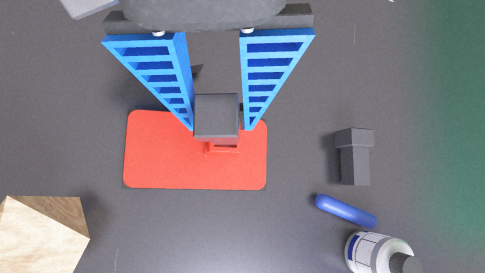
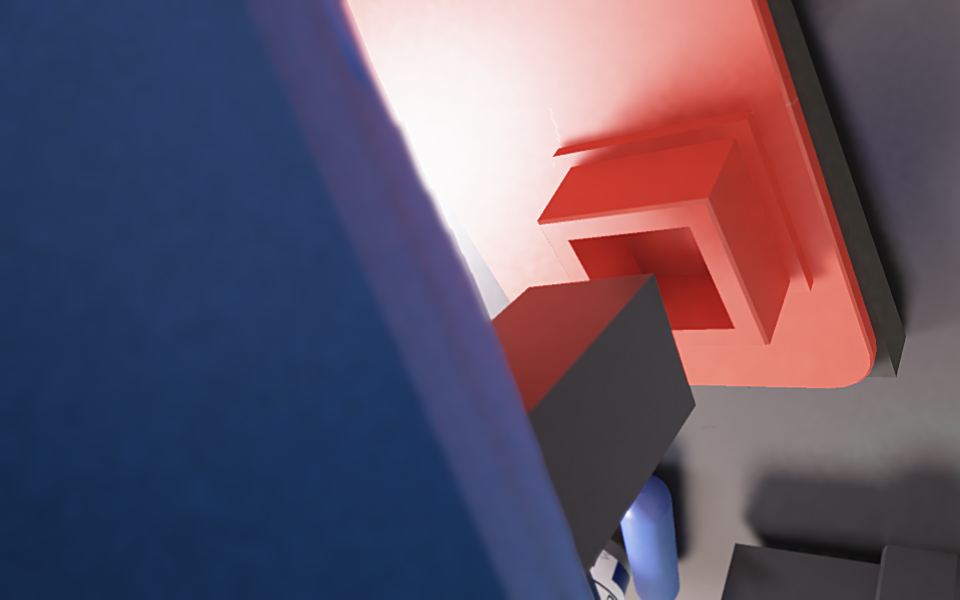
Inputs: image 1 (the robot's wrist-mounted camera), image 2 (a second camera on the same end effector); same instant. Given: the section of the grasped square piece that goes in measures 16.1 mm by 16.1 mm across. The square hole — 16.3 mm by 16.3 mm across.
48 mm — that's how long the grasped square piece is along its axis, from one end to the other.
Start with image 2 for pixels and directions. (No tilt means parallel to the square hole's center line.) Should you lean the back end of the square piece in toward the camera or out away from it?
away
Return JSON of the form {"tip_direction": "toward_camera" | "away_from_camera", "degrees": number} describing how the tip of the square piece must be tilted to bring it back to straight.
{"tip_direction": "toward_camera", "degrees": 13}
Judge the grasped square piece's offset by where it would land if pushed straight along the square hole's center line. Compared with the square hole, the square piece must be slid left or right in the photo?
Right
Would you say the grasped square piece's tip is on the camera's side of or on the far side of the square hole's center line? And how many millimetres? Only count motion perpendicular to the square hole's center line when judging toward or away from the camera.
camera's side, 2.0 mm
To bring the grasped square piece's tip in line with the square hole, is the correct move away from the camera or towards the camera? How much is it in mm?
away, 2.0 mm
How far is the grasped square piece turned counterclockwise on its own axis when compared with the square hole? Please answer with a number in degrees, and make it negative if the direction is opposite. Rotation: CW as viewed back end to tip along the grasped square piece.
1
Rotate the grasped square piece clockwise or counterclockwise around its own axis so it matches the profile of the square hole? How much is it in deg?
clockwise, 1°
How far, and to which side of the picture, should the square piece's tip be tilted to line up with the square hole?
10° to the left
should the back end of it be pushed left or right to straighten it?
right
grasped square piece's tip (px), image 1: x=225, y=132
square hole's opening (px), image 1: x=225, y=135
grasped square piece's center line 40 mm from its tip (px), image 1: x=217, y=118
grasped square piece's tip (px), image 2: x=609, y=344
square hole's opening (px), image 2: x=650, y=284
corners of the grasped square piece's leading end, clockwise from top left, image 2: x=528, y=286, x=653, y=273, x=696, y=405, x=572, y=404
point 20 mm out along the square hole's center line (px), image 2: x=591, y=409
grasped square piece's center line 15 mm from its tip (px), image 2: x=544, y=420
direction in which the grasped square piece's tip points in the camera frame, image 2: [0.54, -0.46, 0.70]
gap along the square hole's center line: 12.4 mm
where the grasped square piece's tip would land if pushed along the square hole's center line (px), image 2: x=645, y=270
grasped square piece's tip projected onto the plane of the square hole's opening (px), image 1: x=222, y=135
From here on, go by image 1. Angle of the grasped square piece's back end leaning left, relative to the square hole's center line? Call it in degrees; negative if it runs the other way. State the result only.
16
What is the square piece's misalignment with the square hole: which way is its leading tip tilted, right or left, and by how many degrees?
Right, 16 degrees
